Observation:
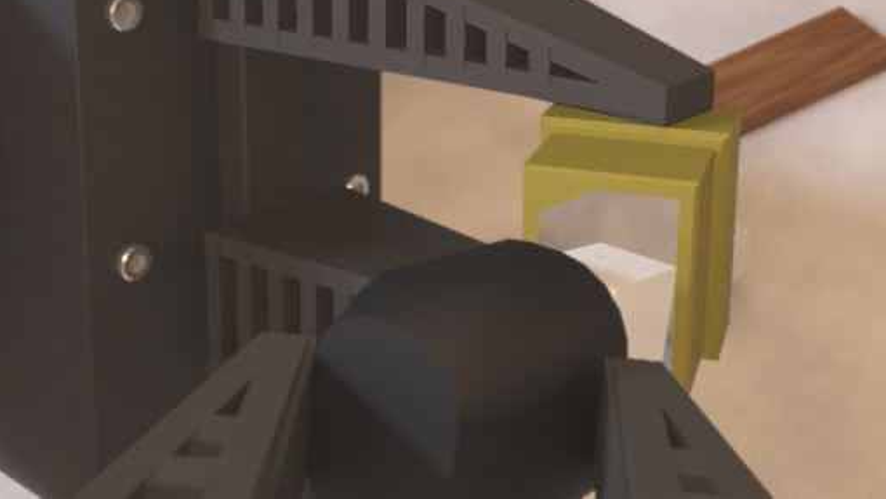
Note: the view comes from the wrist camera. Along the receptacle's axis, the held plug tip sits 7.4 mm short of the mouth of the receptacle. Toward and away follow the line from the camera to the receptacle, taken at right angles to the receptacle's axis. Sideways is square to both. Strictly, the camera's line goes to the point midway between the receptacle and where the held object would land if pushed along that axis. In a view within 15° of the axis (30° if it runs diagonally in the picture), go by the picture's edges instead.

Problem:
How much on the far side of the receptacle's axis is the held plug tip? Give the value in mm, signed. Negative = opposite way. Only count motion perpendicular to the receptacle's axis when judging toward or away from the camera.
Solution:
2.0
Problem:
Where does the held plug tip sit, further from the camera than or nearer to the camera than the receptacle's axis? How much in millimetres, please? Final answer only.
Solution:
2.0 mm further
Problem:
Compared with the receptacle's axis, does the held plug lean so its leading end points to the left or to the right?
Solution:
Right
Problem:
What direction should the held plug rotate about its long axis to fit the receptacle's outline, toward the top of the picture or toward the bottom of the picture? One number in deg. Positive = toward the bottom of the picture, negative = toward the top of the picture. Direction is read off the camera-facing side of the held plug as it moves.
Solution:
-4
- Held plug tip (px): [600, 341]
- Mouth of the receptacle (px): [605, 282]
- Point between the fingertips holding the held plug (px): [457, 400]
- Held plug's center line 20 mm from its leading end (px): [469, 395]
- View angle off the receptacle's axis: 25°
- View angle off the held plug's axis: 34°
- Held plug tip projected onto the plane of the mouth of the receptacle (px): [615, 310]
